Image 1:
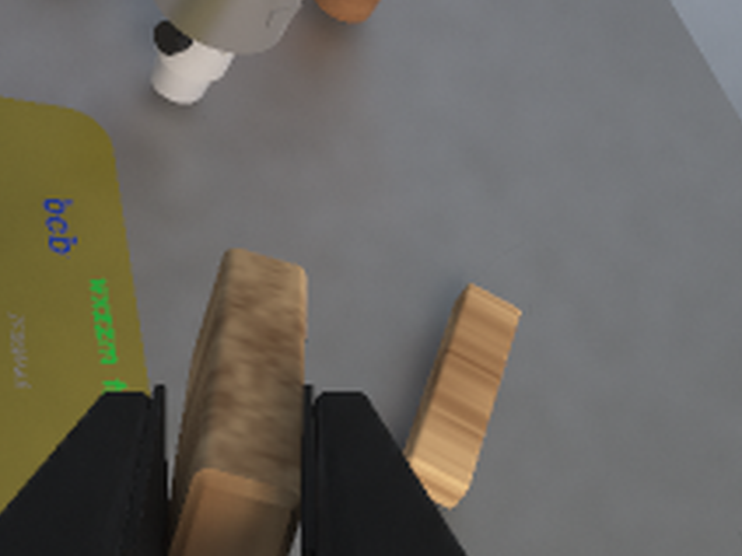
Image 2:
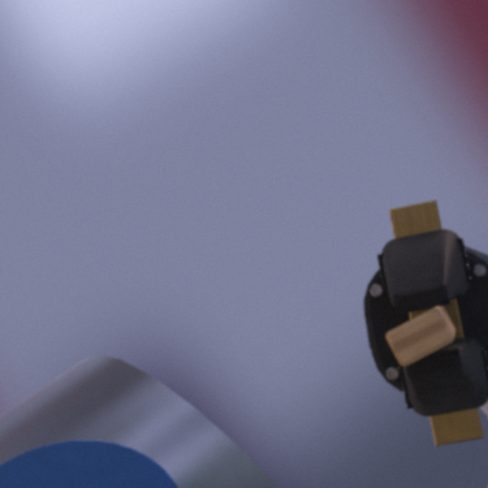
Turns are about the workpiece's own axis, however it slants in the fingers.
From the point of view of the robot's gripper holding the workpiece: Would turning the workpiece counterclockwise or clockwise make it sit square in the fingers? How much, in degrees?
17° counterclockwise
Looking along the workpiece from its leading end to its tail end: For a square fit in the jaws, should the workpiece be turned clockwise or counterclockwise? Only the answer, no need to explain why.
clockwise
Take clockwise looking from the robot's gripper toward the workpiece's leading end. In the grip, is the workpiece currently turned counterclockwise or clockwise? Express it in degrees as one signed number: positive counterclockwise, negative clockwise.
-17
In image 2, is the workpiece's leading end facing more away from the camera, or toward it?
toward
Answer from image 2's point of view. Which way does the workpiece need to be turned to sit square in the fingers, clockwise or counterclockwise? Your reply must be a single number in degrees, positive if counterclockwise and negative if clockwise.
-17
